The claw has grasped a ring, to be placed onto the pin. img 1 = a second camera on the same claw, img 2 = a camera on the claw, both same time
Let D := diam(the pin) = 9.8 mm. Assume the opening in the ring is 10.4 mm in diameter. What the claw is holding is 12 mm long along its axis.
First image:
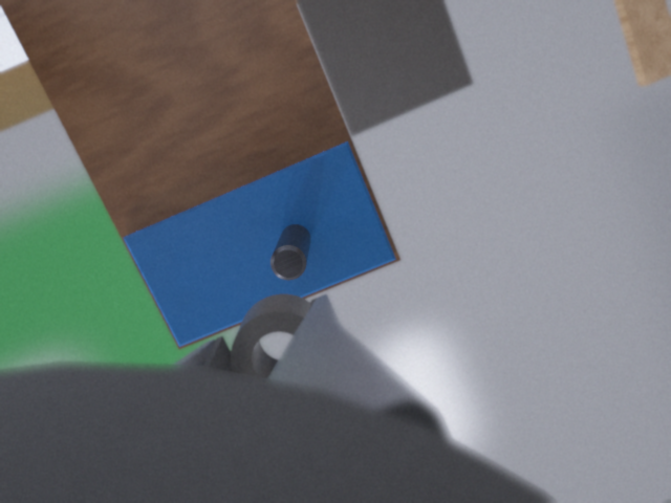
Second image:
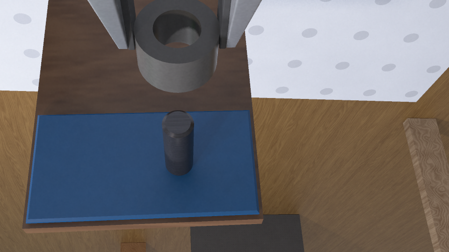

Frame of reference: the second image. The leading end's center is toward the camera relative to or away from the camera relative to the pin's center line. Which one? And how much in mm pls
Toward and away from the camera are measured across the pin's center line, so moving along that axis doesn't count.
5.2 mm toward
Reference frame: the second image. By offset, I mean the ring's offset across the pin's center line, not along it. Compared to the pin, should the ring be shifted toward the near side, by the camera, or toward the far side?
Toward the far side, 5.2 mm.
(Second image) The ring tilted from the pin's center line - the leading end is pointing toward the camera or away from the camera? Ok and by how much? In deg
1 degree toward
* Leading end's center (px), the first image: [284, 336]
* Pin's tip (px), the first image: [288, 263]
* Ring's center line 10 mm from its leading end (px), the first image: [280, 355]
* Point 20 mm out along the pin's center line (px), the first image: [281, 285]
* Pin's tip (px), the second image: [177, 122]
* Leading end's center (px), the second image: [177, 60]
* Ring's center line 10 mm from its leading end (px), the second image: [177, 33]
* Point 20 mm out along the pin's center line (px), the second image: [176, 87]
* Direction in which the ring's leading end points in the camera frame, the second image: [-0.07, 0.48, 0.88]
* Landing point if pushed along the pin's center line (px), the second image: [179, 137]
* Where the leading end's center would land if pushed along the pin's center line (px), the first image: [297, 280]
